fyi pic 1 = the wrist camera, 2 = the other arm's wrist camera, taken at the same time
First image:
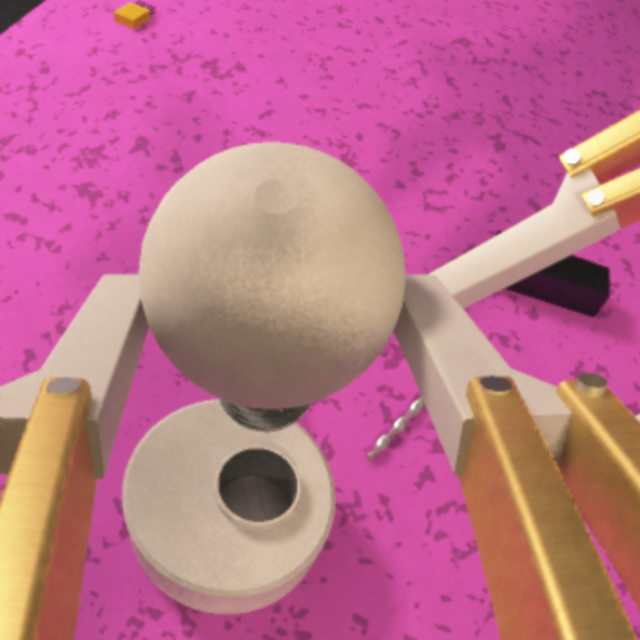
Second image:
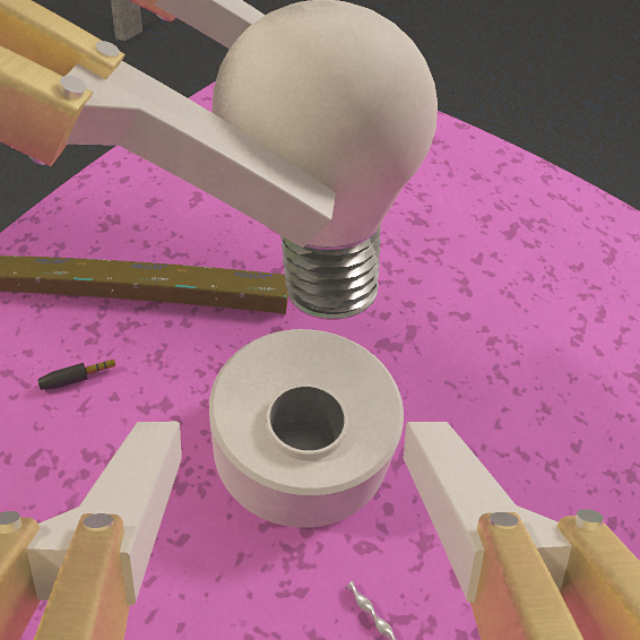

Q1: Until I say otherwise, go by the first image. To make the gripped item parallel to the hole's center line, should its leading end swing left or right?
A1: Left
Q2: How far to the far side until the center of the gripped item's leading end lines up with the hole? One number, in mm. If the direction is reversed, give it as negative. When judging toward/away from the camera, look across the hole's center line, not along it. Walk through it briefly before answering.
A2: The first image: leading end at (265, 386), hole at (258, 484)
The second image: leading end at (332, 290), hole at (307, 417)
Let g be the gap along the axis, d the offset away from the first image's camera, and s the offset to the right in the first image
s ≈ -3.6 mm
In the first image it looks 24.9 mm out along the axis: 0.37 g + 0.93 d + 0.02 s = 24.9
In the second image it looks 36.2 mm out along the axis: 0.52 g - 0.18 d - 0.83 s = 36.2
Solving: g = 64.3 mm, d = 1.3 mm
Answer: -1.3
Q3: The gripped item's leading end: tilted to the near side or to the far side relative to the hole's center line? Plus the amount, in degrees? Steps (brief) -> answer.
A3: If it were straight, the gripped item would be seen about 30° from end-on
It's seen about 22° from end-on
Its top leans 30 - 22 = 8° to the near side, so its leading end points to the far side
Answer: Far side, 8 deg
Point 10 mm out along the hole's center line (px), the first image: (260, 473)
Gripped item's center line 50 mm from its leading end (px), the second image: (326, 131)
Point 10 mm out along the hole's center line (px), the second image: (309, 402)
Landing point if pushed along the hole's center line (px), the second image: (313, 410)
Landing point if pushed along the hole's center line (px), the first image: (248, 478)
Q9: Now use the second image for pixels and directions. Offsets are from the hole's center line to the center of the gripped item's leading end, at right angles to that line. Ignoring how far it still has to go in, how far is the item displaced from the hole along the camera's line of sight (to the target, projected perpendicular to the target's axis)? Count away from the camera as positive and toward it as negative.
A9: +3.2 mm
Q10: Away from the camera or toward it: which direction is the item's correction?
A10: Toward the camera.
